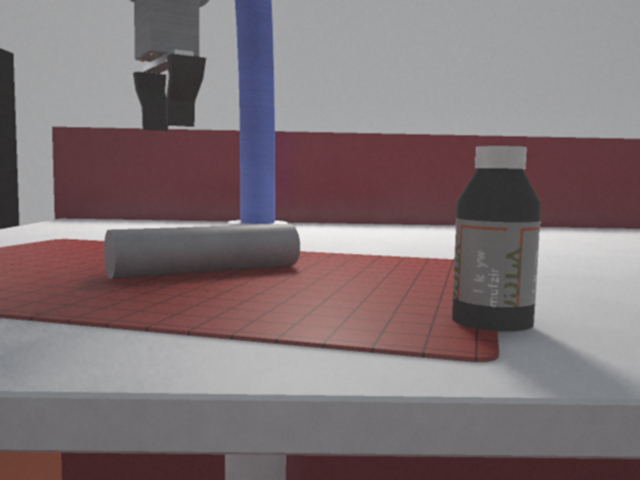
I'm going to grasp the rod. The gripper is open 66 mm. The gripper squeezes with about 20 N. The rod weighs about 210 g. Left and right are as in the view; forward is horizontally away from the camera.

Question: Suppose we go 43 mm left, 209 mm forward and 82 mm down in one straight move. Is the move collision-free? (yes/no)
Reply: yes
